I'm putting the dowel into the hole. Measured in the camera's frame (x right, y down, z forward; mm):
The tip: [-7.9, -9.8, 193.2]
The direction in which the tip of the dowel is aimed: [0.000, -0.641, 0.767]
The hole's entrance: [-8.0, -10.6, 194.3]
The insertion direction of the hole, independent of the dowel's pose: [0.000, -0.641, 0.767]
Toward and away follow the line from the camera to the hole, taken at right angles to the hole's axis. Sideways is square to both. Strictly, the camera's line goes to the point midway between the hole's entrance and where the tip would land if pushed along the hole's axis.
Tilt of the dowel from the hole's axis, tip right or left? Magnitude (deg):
0°
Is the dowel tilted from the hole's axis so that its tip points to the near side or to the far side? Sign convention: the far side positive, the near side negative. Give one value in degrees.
0
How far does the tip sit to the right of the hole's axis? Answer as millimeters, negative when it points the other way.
0.1
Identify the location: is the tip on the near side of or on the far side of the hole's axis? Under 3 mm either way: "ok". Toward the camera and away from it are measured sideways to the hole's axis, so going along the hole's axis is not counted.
ok
